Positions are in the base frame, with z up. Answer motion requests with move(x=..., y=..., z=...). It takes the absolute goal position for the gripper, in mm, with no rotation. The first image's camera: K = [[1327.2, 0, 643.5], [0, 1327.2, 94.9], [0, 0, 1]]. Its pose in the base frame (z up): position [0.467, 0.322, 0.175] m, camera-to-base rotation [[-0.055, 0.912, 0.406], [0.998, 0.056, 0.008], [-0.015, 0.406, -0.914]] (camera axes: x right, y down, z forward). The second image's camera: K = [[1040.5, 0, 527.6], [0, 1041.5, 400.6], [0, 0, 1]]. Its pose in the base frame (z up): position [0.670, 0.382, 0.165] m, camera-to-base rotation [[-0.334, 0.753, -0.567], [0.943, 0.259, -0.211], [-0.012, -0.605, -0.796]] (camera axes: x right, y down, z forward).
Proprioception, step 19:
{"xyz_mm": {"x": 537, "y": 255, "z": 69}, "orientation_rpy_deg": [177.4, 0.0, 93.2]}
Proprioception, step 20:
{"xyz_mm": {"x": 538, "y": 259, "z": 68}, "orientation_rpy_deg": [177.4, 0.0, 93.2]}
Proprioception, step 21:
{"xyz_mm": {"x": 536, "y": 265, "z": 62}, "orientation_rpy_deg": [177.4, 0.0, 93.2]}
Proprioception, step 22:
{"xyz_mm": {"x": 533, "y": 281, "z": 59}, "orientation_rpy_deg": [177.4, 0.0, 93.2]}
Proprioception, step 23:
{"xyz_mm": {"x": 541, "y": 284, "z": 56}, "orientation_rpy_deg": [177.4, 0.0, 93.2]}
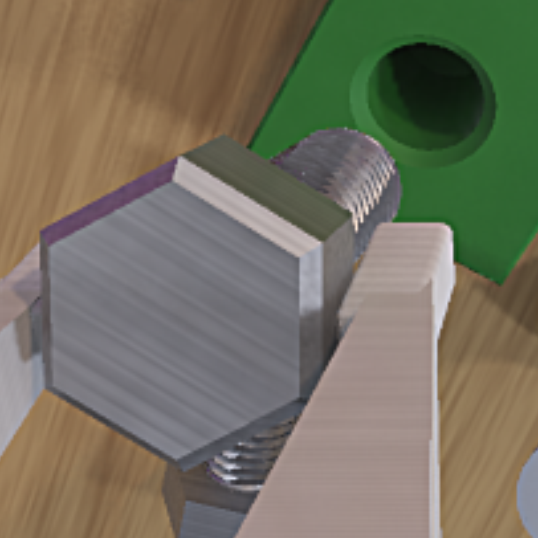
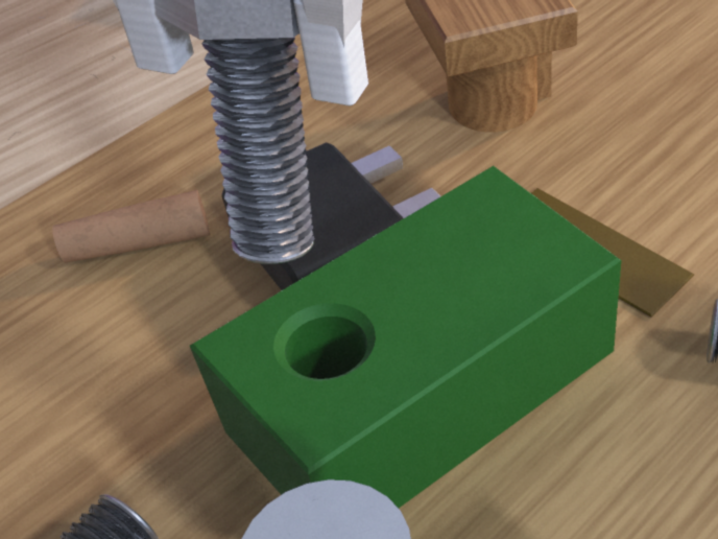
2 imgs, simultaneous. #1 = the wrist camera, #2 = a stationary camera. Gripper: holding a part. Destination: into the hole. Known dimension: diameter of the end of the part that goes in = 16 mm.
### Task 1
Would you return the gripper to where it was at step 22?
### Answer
move(x=533, y=281, z=59)
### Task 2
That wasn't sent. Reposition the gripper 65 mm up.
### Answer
move(x=541, y=284, z=121)
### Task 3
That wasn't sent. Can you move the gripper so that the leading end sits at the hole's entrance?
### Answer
move(x=541, y=290, z=30)
